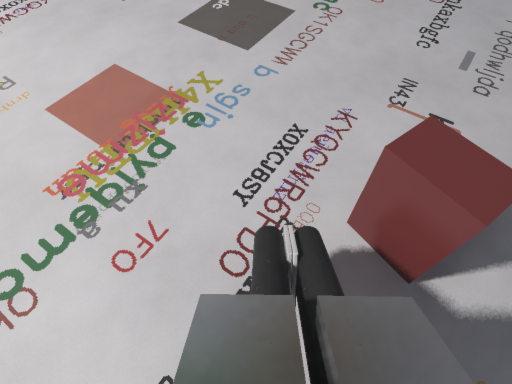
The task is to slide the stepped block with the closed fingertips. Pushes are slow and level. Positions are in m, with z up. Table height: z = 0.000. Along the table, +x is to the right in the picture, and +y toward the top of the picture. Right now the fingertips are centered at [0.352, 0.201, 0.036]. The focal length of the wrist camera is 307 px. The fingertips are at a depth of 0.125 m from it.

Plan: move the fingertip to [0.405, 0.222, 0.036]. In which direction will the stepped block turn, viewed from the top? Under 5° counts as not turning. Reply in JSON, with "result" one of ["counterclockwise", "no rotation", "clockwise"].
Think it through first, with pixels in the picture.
The push goes from [287, 249] to [403, 203].
In the picture, it goes mostly right.
The center of mass is at [424, 204]. Projected to the push's height, it's at [434, 193].
The push's line passes through the center of mass.
Pushing right, through the center of mass, slides it with almost no turn.
Answer: {"result": "no rotation"}

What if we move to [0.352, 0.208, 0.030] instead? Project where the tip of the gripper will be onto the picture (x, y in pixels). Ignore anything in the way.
[285, 238]

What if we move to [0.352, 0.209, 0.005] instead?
[281, 259]

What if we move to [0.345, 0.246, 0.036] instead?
[267, 162]
